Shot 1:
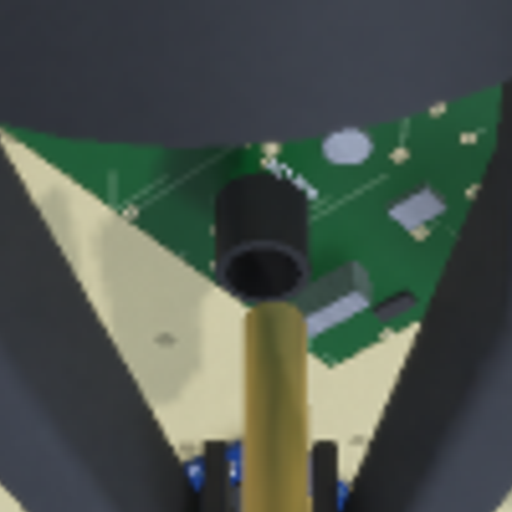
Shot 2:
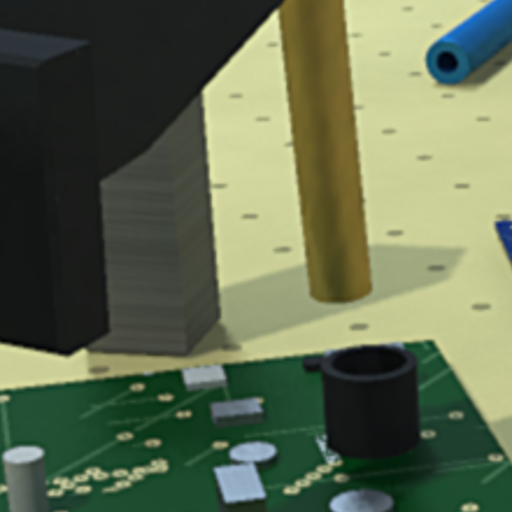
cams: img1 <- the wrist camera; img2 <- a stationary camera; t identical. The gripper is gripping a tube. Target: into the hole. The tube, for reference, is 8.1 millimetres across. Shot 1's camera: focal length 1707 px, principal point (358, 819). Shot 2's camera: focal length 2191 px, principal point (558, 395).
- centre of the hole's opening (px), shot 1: (263, 273)
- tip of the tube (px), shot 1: (274, 324)
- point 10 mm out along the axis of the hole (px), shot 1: (264, 335)
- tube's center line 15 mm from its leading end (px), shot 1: (276, 415)
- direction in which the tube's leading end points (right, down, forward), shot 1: [-0.04, -0.89, 0.45]
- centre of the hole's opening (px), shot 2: (369, 361)
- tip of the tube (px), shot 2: (341, 290)
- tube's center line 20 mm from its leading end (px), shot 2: (325, 144)
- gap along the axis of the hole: 11 mm
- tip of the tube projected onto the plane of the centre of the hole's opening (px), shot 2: (345, 370)
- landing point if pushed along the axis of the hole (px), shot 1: (273, 254)
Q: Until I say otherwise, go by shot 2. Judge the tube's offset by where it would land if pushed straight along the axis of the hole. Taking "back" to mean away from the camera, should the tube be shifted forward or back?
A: back
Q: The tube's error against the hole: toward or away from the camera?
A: Toward
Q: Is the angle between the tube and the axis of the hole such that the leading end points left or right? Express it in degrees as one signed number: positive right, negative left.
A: +2
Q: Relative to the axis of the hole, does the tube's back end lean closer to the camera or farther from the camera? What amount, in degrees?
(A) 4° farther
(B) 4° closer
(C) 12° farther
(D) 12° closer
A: B
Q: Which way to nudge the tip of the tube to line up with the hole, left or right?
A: right
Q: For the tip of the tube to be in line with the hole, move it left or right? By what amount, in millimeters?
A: 3 mm right
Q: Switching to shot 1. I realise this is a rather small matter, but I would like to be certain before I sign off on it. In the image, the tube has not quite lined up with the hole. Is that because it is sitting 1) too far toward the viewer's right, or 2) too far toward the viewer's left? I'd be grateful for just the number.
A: 1
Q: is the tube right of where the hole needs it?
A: yes
